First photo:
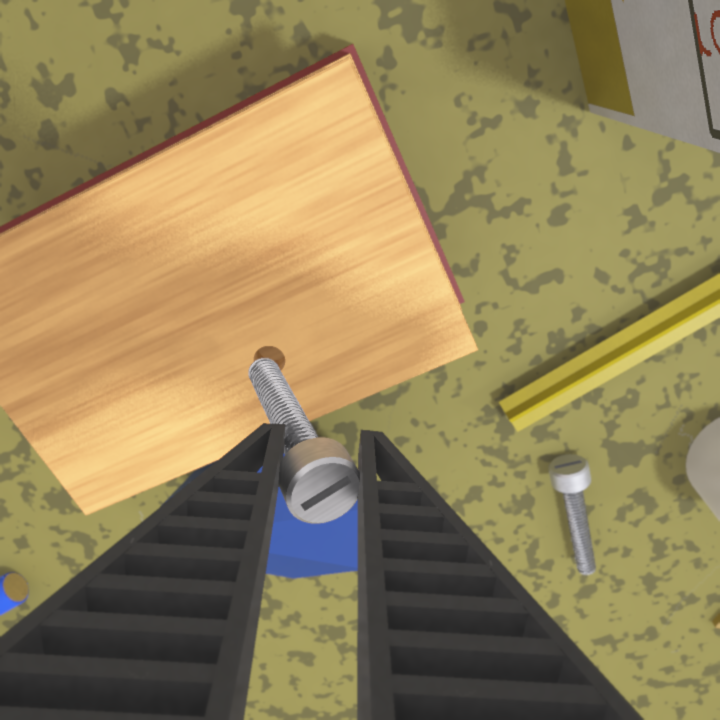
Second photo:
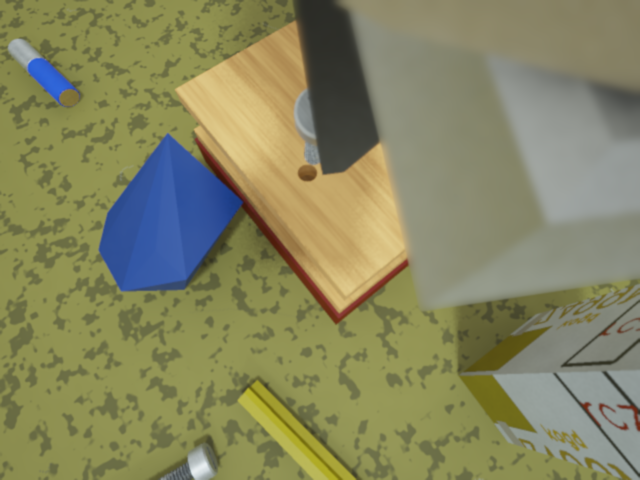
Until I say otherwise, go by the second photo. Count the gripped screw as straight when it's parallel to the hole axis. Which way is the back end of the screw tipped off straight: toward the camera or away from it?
The back end is tipped toward the camera.
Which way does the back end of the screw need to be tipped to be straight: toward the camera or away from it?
The back end needs to be tipped away from the camera.
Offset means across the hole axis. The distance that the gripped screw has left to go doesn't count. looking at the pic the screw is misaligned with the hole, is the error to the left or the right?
to the right
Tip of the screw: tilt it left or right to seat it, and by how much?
Right by 2°
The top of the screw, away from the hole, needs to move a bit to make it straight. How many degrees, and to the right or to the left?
2° to the left
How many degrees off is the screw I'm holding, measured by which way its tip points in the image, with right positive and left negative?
-2°
